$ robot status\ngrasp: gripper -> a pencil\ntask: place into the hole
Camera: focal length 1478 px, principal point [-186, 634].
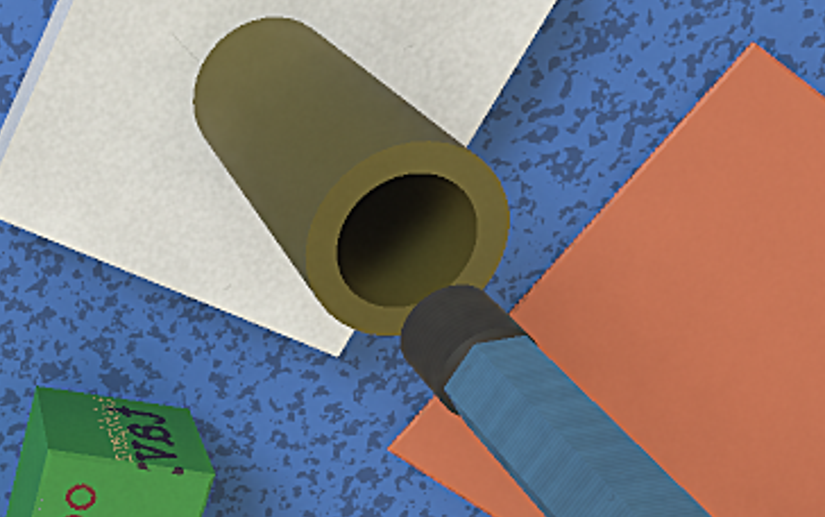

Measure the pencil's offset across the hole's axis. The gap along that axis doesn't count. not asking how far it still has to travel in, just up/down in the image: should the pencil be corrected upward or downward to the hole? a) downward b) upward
b
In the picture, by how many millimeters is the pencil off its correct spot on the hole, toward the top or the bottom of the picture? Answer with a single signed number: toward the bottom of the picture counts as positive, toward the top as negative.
+4.7 mm
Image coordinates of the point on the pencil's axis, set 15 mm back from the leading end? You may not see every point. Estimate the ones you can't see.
[522, 409]
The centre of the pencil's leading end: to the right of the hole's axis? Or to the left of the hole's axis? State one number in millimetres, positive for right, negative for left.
+1.8
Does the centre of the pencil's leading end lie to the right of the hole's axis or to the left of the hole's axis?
right
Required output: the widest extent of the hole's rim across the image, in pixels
150
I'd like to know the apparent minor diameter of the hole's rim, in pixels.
123
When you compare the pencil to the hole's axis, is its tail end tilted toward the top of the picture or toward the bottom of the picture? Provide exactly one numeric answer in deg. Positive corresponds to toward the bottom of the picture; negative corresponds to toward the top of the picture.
+5
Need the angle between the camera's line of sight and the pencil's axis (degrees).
36
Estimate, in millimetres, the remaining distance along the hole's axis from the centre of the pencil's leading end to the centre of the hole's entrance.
7.9 mm
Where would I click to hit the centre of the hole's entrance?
[406, 241]
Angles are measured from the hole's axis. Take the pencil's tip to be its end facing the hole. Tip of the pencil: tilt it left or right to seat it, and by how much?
Right by 7°
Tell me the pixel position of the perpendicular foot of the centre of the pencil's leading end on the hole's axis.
[433, 270]
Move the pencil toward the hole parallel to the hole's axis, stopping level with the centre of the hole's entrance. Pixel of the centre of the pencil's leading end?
[415, 293]
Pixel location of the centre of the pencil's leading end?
[442, 324]
